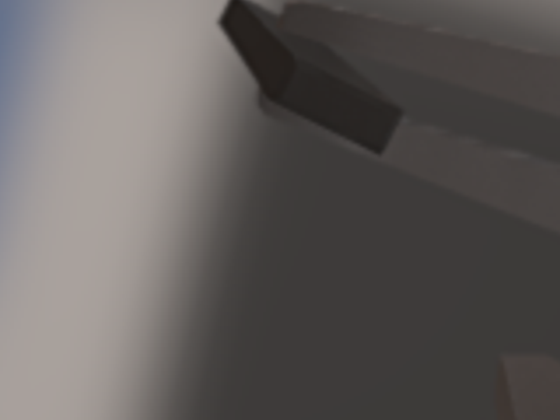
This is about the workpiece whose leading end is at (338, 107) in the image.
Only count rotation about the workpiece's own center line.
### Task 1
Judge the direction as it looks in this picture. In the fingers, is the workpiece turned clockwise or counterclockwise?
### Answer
clockwise
